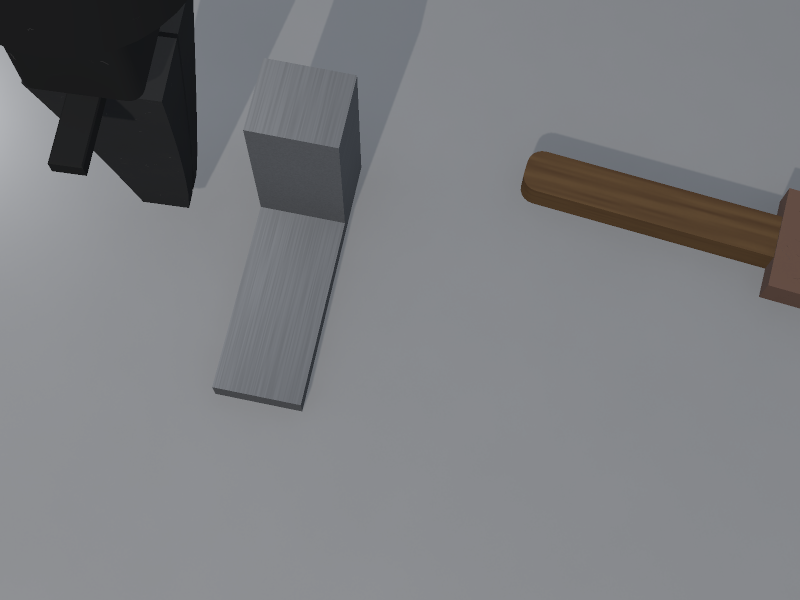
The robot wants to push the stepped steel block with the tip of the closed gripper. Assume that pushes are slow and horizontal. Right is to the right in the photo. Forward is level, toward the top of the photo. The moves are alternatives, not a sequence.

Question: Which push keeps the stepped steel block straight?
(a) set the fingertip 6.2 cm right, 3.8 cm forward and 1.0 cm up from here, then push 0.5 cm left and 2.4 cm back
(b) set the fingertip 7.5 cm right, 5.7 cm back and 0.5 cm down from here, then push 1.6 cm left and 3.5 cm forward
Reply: (a)

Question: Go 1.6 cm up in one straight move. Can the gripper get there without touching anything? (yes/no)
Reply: yes
